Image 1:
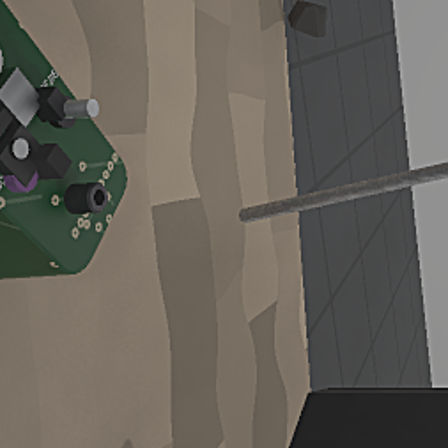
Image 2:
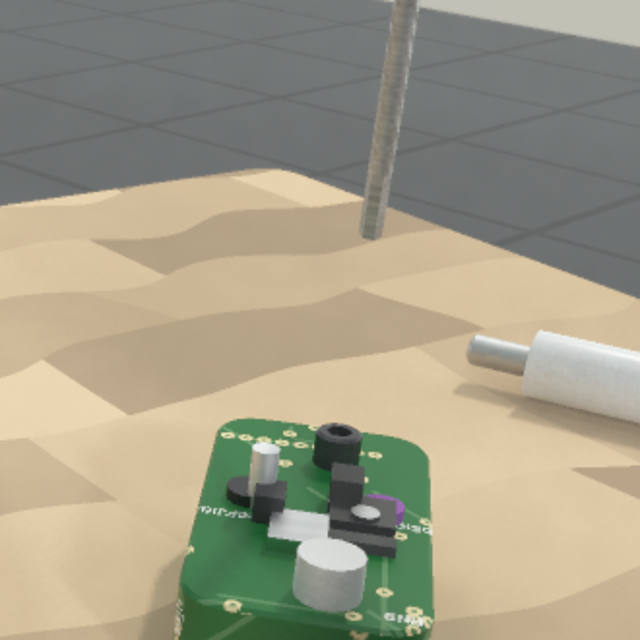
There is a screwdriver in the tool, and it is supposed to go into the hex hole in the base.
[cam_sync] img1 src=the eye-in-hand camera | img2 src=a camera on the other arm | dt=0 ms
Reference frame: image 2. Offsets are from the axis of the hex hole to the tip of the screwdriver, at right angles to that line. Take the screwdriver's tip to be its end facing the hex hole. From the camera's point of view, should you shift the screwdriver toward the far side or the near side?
The near side
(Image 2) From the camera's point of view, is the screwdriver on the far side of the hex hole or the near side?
The far side
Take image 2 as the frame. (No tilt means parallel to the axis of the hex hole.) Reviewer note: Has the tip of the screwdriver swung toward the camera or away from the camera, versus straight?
The tip has swung 15° away from the camera.
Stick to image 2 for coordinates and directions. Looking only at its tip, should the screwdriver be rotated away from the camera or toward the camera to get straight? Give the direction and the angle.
Toward the camera, 15°
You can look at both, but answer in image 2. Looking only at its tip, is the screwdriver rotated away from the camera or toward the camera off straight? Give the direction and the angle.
Away from the camera, 15°
